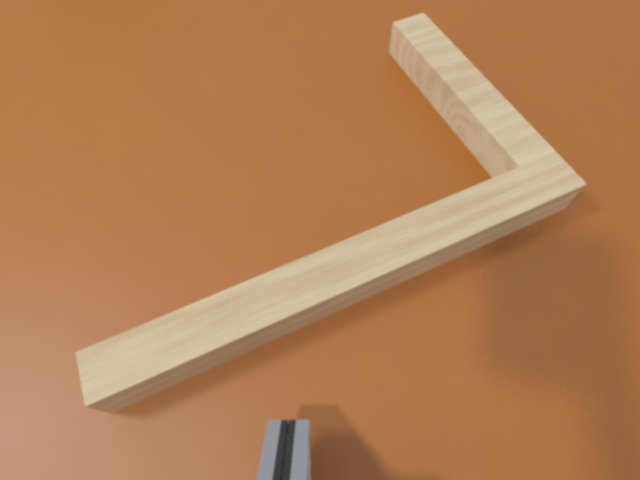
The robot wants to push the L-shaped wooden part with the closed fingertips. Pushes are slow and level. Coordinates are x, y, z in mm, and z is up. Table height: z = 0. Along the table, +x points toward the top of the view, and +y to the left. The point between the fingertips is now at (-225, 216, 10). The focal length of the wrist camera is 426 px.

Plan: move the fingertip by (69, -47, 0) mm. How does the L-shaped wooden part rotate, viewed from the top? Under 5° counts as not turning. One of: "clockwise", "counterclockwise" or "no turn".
no turn

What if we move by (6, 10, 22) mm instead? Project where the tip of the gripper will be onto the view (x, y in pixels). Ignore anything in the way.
(239, 417)

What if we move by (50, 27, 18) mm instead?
(194, 249)
